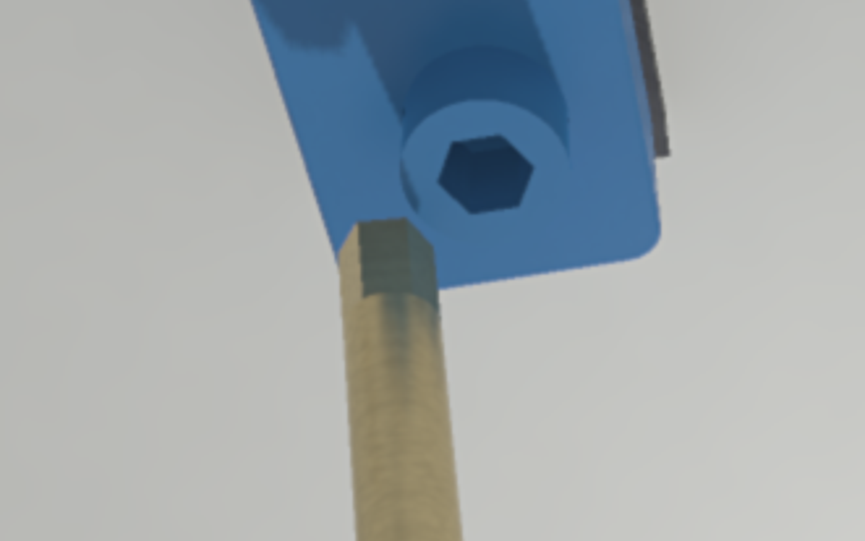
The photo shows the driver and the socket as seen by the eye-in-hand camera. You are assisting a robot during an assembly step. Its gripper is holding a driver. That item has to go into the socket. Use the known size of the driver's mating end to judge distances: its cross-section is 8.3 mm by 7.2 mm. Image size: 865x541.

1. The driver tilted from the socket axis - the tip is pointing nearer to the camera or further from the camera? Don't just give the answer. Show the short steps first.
If it were straight, the driver would be seen about 35° from end-on
It's seen about 43° from end-on
Its back end leans 43 - 35 = 8° further from the camera, so its tip points nearer to the camera
Answer: Nearer
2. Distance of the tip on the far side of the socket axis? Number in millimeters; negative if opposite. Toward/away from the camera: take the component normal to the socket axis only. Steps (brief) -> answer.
Tip at (385, 246), socket at (485, 175)
Gap along the axis ≈ 1.8 mm
Pushed straight in, it lands at (386, 234)
Its miss has a component of 66.1 px further from the camera
Scale that way ≈ 9.67 px/mm
Offset = 66.1 / 9.67 = 6.8 mm
Answer: +6.8
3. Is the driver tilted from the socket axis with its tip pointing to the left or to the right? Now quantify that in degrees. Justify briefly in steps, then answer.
Tip at (385, 246)
30 mm back along its center line: (406, 508)
If it were straight, that would be at (370, 470)
The difference has a component of 37.7 px to the right
At about 12.97 px/mm, that's 37.7 / 12.97 = 2.9 mm
Its back end leans asin(2.9 / 30) = 6° that way, so its tip points to the left
Answer: Left, 6°
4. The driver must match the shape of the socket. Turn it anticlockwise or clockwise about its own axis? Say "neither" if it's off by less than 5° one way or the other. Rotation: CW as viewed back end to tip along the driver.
Anticlockwise
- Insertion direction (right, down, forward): [-0.08, -0.70, 0.71]
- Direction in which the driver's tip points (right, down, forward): [-0.16, -0.80, 0.59]
